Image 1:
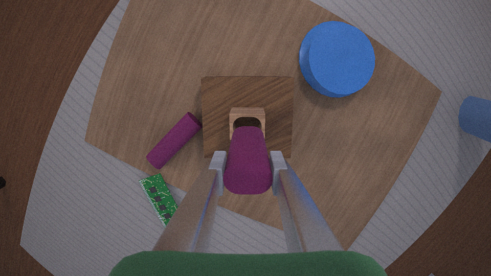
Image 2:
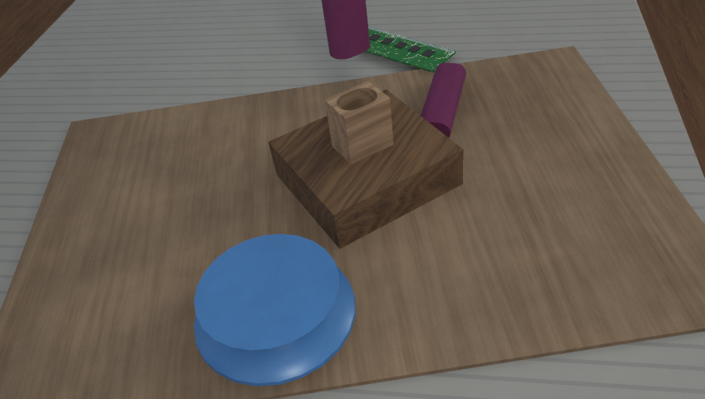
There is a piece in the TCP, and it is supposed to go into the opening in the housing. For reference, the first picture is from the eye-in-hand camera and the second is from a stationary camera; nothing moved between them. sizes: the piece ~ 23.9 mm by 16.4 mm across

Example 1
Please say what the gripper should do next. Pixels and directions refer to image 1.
It's lined up and straight, so guide it straight in.

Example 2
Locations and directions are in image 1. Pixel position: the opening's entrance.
(247, 126)

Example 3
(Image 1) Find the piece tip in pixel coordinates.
(247, 136)

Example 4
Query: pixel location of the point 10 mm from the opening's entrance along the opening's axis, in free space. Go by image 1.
(247, 129)

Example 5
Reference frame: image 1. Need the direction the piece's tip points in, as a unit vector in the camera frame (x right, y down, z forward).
[0.00, -0.27, 0.96]

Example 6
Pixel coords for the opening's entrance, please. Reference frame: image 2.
(356, 98)

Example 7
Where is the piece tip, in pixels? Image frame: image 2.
(349, 49)

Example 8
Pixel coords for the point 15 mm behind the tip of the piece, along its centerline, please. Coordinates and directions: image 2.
(346, 24)

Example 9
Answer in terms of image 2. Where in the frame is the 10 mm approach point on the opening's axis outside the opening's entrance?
(355, 84)

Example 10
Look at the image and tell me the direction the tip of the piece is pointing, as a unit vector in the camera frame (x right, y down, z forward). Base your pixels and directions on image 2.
[0.10, 0.72, 0.69]

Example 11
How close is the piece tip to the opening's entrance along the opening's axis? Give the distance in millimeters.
33.7 mm

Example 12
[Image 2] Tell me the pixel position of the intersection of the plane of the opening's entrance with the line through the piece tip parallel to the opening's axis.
(356, 99)

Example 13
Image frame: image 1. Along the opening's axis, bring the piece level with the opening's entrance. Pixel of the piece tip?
(248, 126)

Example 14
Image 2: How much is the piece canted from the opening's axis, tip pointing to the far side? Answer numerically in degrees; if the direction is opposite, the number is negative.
0
